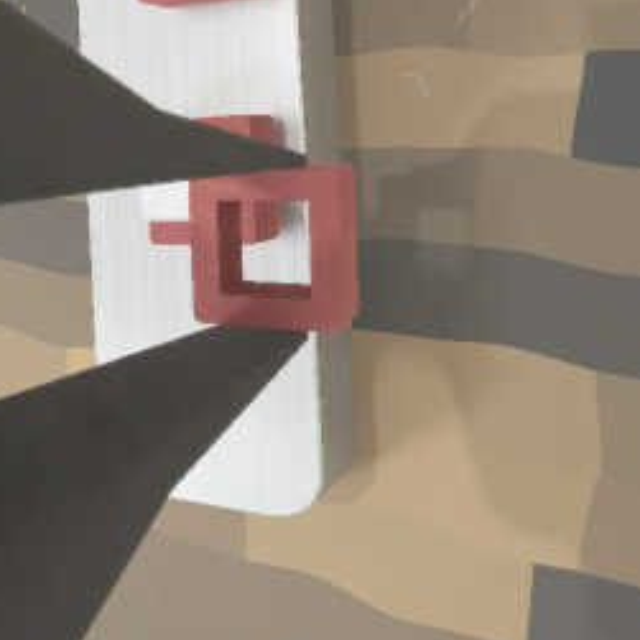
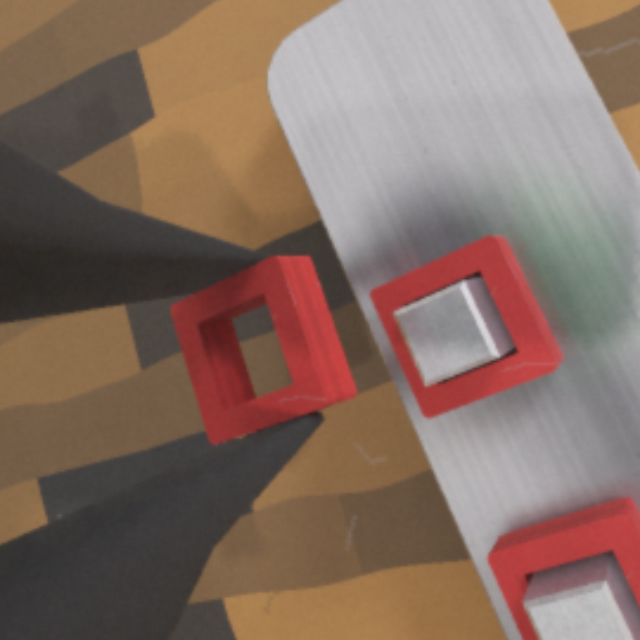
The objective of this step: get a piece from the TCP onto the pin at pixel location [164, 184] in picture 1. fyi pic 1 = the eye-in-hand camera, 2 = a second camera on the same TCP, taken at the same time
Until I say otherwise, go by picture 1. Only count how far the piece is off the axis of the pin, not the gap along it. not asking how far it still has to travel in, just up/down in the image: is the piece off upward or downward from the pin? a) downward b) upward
a
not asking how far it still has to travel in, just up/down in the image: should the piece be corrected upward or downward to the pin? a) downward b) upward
b
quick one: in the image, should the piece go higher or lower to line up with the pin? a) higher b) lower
a
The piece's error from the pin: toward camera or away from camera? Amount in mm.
Toward camera, 24.9 mm.
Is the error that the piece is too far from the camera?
No
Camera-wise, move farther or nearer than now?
Farther
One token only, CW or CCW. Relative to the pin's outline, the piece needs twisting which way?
CCW
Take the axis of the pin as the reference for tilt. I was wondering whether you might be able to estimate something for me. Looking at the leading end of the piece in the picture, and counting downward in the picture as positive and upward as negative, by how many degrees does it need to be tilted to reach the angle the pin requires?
+4.9°
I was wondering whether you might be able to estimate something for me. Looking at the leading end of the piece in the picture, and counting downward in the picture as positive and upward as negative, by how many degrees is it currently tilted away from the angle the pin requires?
-4.9°
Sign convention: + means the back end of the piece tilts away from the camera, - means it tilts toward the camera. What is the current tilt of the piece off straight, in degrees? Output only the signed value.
-7.7
